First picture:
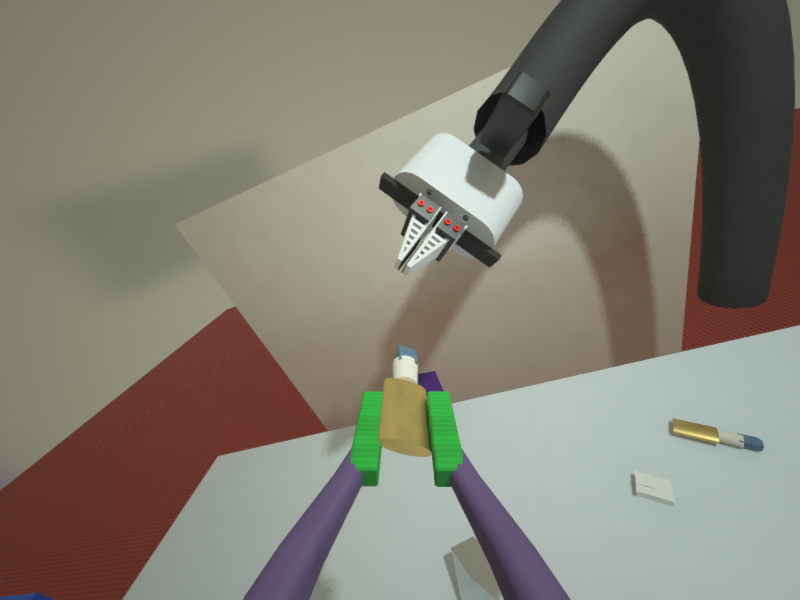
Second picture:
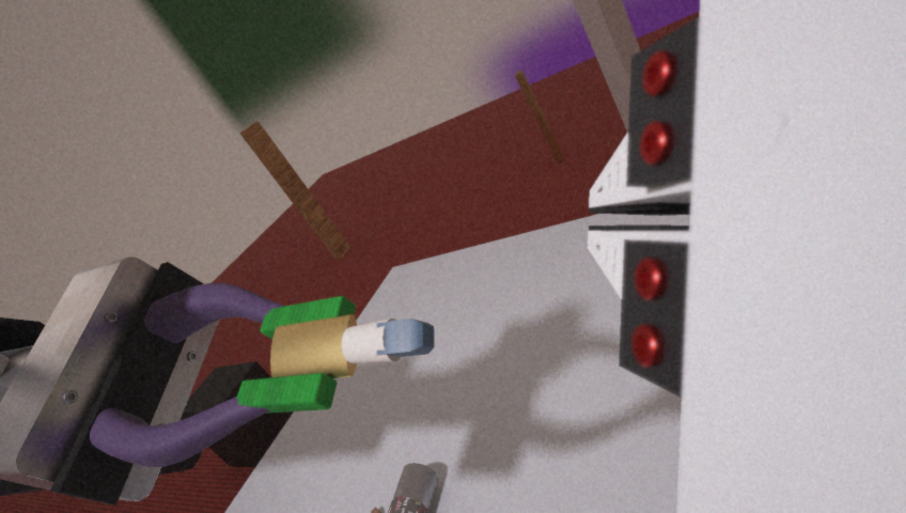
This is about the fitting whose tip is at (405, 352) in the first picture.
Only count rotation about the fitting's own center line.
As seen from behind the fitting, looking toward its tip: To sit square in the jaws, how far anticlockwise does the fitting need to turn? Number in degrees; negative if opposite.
18
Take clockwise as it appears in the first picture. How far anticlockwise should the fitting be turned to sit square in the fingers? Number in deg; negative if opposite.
18
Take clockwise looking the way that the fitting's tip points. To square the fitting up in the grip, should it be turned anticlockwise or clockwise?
anticlockwise
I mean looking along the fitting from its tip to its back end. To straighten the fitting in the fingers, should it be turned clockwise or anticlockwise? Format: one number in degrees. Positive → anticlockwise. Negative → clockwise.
-18
